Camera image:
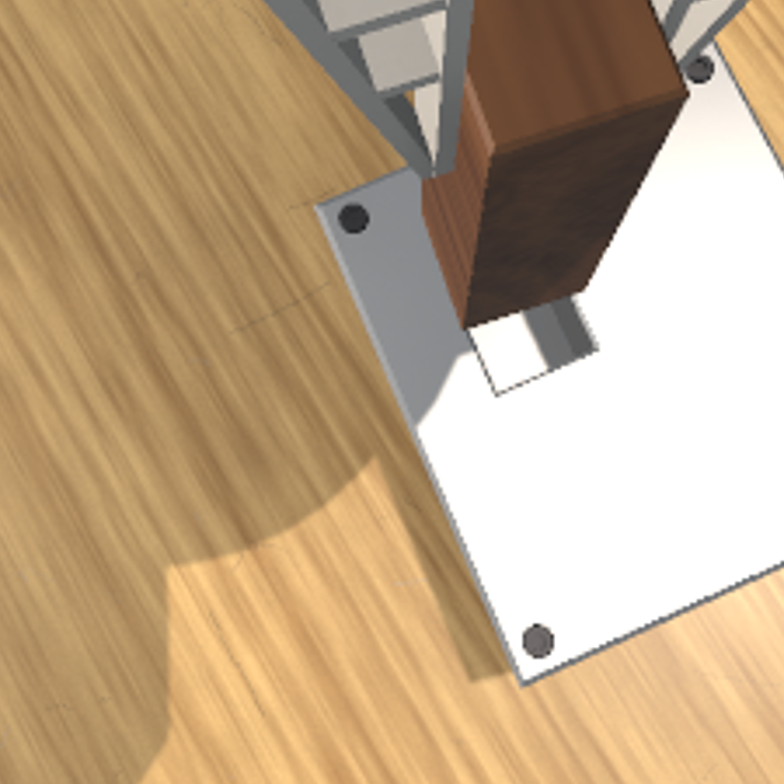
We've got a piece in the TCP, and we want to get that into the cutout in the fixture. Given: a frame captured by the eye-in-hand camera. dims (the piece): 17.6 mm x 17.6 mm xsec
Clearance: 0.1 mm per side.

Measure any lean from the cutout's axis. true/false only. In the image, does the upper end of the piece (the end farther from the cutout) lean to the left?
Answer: false

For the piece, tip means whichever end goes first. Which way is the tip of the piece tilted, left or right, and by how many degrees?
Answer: Left, 2.9 degrees

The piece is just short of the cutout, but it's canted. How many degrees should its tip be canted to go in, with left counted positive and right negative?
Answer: -2.9°

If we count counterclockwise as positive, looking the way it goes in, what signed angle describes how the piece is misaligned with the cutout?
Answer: -5.1°

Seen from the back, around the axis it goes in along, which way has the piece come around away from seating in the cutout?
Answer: Clockwise

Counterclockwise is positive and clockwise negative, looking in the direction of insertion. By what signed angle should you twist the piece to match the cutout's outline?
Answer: +5.1°

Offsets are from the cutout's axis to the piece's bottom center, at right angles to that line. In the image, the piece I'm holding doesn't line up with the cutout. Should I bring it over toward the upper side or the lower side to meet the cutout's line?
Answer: lower

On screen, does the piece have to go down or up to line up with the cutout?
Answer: Down

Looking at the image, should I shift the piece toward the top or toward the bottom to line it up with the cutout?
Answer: Shift it toward the bottom of the image.

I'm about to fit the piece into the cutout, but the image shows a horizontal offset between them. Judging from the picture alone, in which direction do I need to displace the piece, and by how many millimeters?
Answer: Right, 4.0 mm.

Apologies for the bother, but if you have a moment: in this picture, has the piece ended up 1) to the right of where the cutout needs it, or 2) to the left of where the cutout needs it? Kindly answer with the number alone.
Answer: 2

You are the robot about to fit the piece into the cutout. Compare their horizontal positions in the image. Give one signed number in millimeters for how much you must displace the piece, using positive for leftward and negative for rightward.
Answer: -4.0 mm
